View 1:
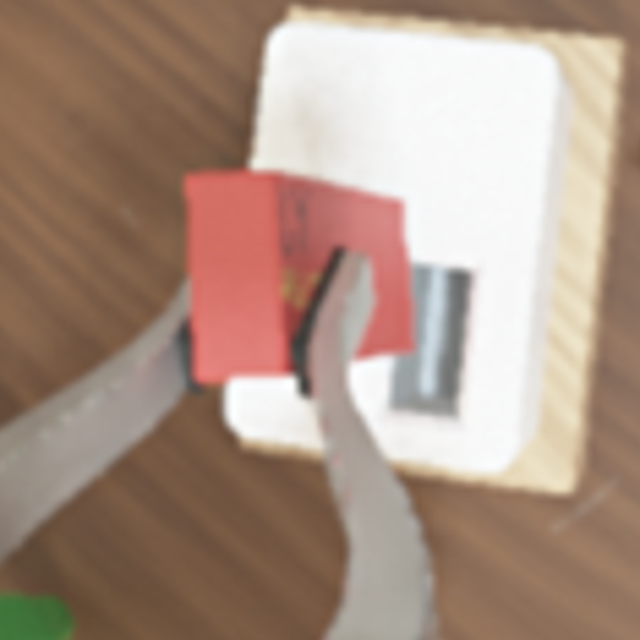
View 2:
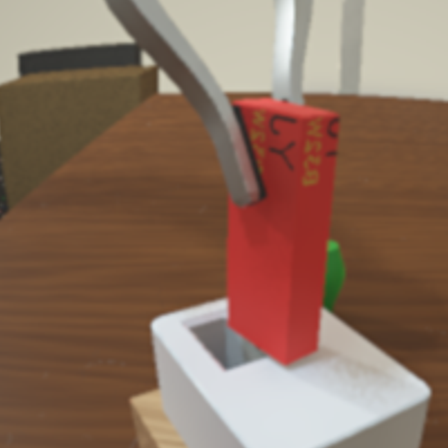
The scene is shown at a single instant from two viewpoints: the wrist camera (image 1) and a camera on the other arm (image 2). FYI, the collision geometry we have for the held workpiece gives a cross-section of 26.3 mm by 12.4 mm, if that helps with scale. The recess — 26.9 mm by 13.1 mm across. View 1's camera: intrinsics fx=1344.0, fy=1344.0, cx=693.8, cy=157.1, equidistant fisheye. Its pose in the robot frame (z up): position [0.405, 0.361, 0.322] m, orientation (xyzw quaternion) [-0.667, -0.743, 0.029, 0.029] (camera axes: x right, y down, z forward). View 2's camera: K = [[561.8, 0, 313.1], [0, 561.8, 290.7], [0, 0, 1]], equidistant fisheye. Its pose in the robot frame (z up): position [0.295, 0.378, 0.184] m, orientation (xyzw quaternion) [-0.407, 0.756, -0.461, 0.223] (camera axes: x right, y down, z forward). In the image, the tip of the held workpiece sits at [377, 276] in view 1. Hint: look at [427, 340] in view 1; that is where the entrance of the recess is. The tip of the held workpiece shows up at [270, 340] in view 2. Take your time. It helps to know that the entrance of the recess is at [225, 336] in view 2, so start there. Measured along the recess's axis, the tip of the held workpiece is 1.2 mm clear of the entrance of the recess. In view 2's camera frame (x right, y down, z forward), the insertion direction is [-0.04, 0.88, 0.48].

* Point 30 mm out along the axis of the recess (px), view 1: [389, 350]
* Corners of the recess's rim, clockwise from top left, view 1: [399, 258], [472, 267], [456, 421], [383, 411]
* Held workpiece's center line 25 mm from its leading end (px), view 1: [333, 276]
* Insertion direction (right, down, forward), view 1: [0.00, 0.08, 1.00]
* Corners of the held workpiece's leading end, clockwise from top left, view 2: [230, 328], [258, 317], [314, 352], [285, 366]
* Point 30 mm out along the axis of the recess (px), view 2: [221, 244]
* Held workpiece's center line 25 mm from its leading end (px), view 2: [274, 261]
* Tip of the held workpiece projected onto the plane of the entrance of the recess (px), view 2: [270, 343]
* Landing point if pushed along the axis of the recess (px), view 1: [378, 276]
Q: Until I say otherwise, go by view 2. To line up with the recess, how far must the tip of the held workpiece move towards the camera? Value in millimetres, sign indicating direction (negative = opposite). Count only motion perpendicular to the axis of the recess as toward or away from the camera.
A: -4.2
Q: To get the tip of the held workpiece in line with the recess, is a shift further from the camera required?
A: Yes
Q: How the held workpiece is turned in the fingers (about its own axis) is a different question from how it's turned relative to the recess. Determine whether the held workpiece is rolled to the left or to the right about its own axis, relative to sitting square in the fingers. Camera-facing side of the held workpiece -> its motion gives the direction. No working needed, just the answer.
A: Right
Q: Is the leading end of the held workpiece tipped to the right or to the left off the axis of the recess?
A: Left
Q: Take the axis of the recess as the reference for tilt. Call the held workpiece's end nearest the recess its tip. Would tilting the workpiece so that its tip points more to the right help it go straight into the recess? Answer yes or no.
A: yes
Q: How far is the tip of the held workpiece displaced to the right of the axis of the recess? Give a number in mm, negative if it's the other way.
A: 13.4
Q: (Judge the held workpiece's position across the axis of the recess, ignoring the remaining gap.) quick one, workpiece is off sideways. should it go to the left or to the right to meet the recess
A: to the left
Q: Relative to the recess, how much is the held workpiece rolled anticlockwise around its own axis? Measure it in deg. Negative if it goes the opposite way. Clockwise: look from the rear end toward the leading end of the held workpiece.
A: 10
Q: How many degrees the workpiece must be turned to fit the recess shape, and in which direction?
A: 10° clockwise
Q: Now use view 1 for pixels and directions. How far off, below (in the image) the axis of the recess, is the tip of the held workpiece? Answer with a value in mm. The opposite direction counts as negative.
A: -11.0
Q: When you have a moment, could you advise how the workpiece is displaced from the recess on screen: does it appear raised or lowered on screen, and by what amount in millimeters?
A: Raised, 11.0 mm
